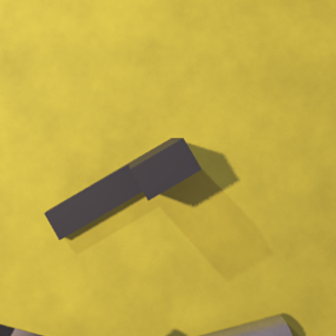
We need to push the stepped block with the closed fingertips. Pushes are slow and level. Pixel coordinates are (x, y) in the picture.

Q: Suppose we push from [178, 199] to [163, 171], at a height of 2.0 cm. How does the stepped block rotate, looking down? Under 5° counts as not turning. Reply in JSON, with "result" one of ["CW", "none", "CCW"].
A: {"result": "CCW"}
